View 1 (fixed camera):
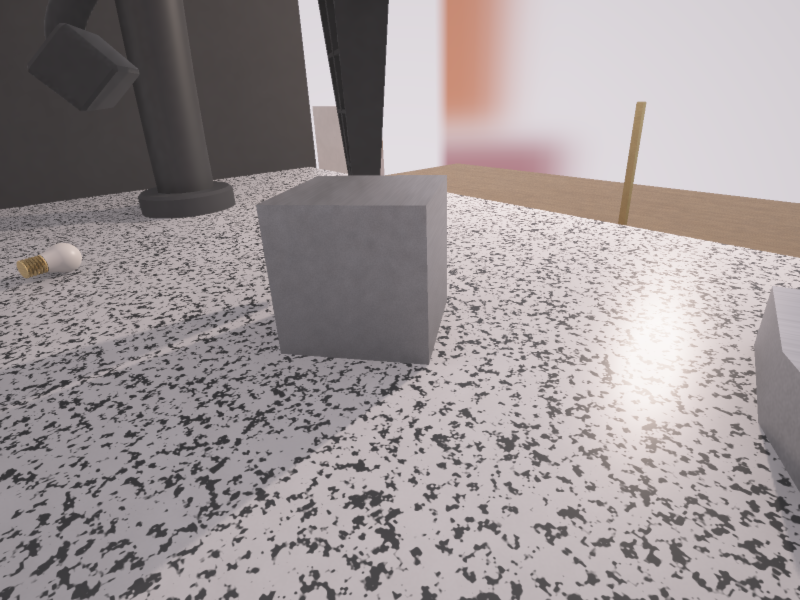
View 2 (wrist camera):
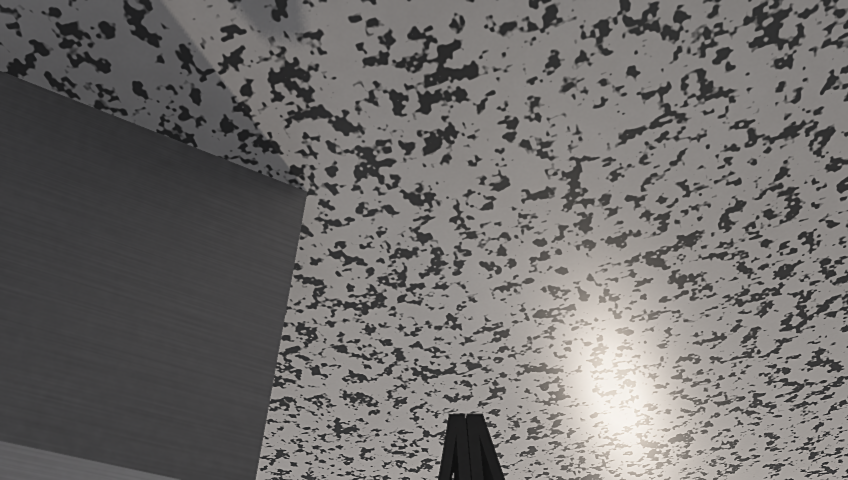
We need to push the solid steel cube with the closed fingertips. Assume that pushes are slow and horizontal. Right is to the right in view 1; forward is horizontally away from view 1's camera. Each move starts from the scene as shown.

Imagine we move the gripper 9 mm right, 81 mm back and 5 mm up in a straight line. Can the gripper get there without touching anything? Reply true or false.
false

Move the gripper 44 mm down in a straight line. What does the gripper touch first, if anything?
The table

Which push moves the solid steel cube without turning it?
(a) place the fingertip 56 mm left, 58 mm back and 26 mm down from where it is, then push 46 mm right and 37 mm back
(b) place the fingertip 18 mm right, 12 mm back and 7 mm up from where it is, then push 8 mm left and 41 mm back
(b)

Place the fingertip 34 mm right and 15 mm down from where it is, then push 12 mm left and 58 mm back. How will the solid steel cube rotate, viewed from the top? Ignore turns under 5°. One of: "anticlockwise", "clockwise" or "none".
clockwise

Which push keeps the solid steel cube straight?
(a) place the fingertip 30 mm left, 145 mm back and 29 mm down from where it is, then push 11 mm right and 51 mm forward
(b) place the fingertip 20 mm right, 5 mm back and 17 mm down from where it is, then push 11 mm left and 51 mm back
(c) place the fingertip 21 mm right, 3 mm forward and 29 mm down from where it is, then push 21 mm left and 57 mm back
(b)

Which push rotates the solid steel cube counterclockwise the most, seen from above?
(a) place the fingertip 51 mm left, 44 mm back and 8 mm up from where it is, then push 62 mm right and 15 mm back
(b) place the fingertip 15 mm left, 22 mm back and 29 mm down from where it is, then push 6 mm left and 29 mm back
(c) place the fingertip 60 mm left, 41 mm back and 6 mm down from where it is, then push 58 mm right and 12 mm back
(b)

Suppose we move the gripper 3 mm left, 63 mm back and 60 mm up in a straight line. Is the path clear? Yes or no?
Yes

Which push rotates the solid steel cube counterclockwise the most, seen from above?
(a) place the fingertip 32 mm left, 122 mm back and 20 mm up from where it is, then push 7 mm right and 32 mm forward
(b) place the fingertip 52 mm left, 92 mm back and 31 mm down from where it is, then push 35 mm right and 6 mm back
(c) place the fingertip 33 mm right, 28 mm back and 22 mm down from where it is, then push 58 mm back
(b)

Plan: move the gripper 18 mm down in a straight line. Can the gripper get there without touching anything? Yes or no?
Yes
